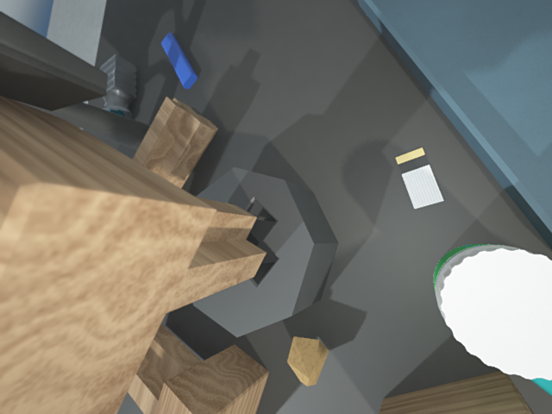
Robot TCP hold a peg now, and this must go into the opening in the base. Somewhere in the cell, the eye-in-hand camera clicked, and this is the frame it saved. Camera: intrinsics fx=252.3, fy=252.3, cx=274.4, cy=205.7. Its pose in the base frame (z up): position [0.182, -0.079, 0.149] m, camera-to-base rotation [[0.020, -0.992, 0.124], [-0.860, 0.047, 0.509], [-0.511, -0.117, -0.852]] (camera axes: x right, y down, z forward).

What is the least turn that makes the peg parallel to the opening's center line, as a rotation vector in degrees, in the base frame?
[-12, 2, 0]
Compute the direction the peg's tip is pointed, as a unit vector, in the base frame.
[0.03, 0.20, -0.98]
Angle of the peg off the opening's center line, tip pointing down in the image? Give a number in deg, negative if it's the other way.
-2
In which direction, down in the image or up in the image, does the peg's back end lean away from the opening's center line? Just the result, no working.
Down
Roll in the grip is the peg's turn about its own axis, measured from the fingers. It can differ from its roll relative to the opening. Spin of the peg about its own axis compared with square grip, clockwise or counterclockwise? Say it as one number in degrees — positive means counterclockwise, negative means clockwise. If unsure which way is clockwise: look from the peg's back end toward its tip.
-26
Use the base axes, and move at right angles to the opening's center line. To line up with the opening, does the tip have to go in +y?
No
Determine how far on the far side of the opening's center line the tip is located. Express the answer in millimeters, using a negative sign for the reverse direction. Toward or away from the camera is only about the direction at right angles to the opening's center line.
3
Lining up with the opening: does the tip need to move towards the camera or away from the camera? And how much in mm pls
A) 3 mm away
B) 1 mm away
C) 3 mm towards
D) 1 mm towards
C
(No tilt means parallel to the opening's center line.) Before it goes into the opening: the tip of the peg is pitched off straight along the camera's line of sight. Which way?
Away from the lens
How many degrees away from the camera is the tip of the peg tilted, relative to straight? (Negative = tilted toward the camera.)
12°
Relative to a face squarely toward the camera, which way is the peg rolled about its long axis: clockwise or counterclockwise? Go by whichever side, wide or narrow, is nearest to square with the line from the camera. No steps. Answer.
Clockwise
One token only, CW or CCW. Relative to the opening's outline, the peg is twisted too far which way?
CCW
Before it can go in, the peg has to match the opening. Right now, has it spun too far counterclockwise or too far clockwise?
counterclockwise
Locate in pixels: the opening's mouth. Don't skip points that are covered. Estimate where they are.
[241, 241]
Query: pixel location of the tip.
[229, 244]
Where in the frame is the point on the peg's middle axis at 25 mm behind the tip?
[201, 247]
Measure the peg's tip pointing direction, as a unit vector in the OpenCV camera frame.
[0.33, 0.10, 0.94]
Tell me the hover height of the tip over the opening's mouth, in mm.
6
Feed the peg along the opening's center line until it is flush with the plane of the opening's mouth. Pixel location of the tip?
[237, 244]
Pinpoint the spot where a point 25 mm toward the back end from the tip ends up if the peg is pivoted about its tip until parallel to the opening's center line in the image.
[192, 245]
